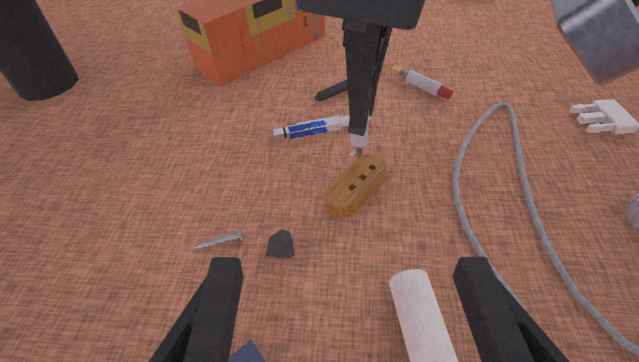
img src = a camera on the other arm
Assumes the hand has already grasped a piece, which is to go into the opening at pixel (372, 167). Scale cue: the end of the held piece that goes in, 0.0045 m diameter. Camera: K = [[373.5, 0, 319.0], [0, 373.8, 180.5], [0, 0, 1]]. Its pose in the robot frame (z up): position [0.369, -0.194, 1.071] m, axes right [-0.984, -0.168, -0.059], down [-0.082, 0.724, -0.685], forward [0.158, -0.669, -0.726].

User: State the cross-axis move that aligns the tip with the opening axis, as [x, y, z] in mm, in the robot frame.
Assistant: [-10.0, 2.0, 0.0]
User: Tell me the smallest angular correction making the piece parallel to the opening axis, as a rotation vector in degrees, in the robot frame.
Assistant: [1, 0, 0]
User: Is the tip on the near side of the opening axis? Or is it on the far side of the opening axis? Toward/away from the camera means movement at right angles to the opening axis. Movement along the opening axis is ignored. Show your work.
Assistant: Tip at (358, 164), opening at (372, 167)
Gap along the axis ≈ 0.2 mm
Pushed straight in, it lands at (358, 164)
Its miss has a component of 2.5 px to the far side
Scale that way ≈ 0.98 px/mm
Offset = 2.5 / 0.98 = 2.6 mm
Answer: far side
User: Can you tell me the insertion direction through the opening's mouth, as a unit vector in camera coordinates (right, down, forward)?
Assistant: [0.06, 0.69, 0.73]
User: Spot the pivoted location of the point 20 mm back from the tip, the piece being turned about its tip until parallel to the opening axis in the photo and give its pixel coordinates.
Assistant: (359, 143)
